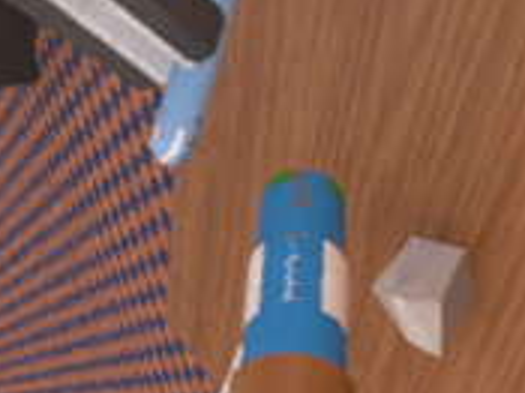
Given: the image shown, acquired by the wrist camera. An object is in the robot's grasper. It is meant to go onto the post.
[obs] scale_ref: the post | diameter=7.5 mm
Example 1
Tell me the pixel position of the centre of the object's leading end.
(302,201)
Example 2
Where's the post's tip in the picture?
(168,159)
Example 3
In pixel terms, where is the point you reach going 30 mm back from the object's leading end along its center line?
(294,347)
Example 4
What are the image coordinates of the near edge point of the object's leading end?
(313,168)
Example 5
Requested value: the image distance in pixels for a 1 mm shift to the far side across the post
2.6
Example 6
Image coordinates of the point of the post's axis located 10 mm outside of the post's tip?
(153,213)
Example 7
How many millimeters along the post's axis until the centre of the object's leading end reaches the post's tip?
5 mm
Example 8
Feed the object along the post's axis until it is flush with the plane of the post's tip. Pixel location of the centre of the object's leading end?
(310,171)
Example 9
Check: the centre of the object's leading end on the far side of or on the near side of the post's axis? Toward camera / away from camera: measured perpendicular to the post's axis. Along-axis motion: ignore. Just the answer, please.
near side
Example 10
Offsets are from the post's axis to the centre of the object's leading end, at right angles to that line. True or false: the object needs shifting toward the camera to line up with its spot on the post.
False
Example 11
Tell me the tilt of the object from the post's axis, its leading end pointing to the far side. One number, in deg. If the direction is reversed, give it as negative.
25
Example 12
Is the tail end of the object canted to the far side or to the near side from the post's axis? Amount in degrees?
near side, 25 degrees
